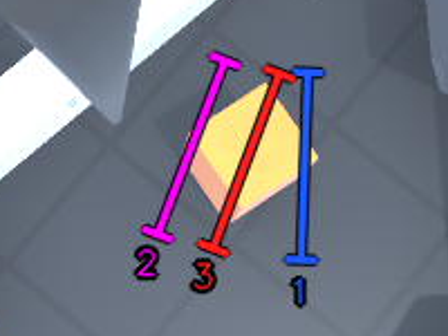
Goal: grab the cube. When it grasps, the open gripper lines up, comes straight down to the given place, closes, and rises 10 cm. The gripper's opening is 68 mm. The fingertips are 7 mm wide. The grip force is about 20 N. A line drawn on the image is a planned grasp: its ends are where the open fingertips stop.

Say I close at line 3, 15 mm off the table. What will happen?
It's held firmly, and lifts cleanly.
